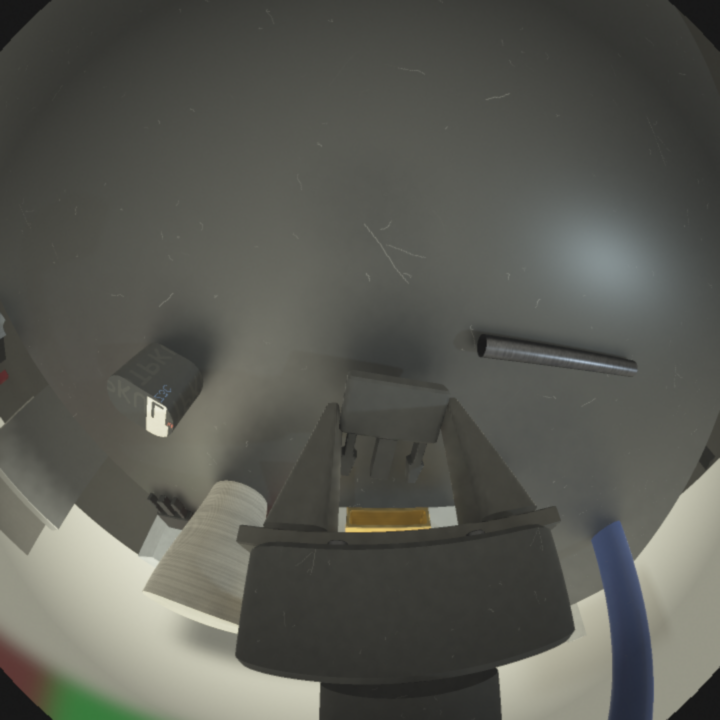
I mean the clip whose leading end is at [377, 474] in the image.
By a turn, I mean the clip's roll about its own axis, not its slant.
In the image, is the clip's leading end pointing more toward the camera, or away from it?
Away
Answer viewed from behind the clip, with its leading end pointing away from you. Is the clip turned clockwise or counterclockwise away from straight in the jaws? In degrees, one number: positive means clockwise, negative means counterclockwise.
-3
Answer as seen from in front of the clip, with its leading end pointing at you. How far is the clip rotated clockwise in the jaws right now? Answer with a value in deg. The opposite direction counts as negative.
3
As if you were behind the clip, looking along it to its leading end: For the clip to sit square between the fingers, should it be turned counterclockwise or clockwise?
Clockwise
